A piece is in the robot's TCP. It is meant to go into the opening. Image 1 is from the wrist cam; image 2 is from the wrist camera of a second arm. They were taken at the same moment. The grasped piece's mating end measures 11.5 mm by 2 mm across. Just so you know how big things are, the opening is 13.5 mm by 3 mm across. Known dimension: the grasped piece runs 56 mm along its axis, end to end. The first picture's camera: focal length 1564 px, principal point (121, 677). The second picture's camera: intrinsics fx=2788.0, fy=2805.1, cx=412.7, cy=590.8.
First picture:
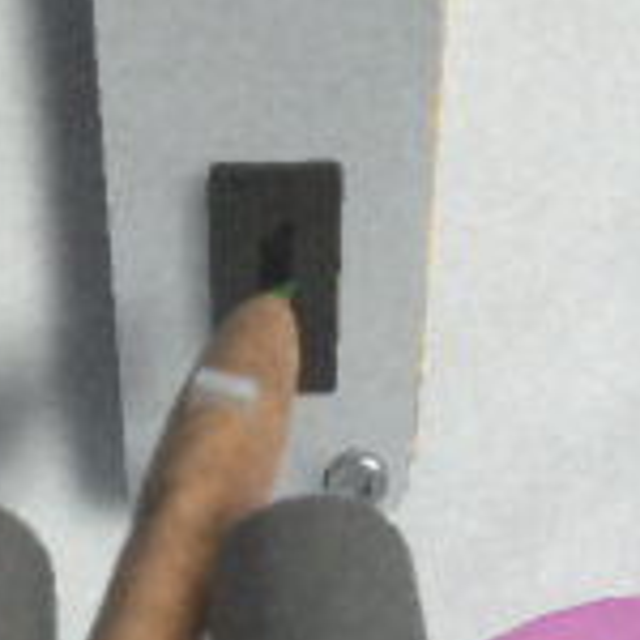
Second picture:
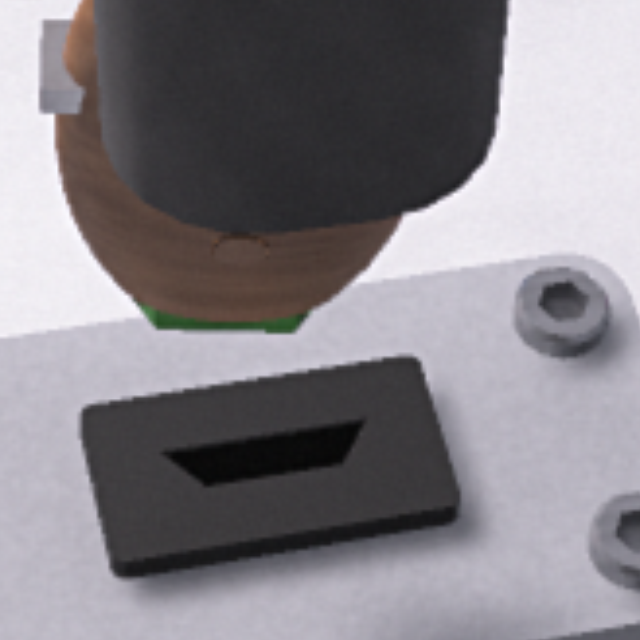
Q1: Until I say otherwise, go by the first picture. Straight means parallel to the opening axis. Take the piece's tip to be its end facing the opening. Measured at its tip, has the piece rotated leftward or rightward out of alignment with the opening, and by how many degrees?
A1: Rightward, 8°
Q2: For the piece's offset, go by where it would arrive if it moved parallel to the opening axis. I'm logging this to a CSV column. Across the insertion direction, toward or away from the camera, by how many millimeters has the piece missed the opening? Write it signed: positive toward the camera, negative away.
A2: 3
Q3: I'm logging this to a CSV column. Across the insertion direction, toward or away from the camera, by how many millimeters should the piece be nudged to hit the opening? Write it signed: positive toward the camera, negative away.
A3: -3
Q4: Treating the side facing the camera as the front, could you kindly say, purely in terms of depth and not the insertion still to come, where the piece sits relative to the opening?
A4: In front of it
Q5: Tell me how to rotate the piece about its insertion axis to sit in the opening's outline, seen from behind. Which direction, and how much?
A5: Counterclockwise, 12 degrees
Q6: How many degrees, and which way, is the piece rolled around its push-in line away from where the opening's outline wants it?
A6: 12° clockwise.
